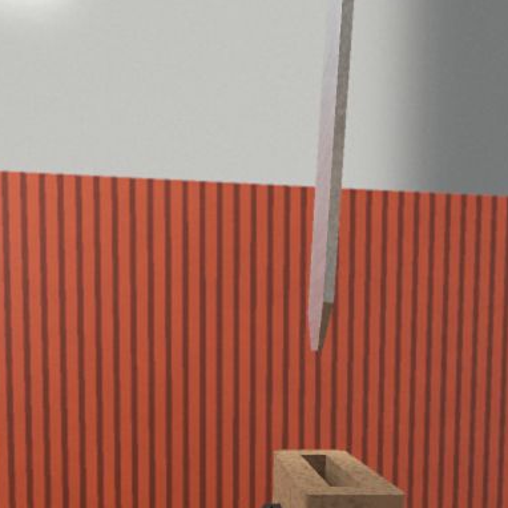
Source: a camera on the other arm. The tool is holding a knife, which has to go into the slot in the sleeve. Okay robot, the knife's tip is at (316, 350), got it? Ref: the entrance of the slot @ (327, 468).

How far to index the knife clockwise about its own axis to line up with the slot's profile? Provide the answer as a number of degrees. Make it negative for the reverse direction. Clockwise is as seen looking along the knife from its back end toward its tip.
-5
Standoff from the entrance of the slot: 22.1 mm

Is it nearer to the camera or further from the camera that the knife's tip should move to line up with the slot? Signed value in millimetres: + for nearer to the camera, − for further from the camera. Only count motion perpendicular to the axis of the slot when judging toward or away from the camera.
7.8

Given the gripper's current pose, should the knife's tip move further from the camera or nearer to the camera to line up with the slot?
Nearer

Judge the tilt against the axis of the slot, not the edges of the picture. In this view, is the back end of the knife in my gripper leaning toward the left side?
No

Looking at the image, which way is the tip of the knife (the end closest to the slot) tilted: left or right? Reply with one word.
left
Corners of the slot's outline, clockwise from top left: (300, 454), (326, 454), (364, 486), (330, 486)
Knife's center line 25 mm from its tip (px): (325, 215)
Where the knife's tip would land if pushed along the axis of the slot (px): (312, 460)
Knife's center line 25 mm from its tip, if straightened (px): (321, 215)

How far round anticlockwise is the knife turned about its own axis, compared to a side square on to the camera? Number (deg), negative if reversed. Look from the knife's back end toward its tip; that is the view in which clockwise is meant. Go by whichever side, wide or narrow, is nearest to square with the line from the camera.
6
